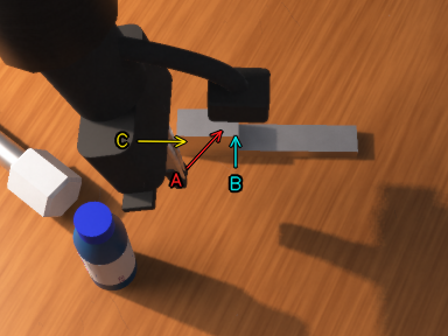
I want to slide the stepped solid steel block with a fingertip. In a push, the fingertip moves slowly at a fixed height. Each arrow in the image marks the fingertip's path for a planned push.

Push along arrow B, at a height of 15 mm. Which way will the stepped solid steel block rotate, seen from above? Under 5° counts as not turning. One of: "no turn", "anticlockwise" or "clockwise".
clockwise
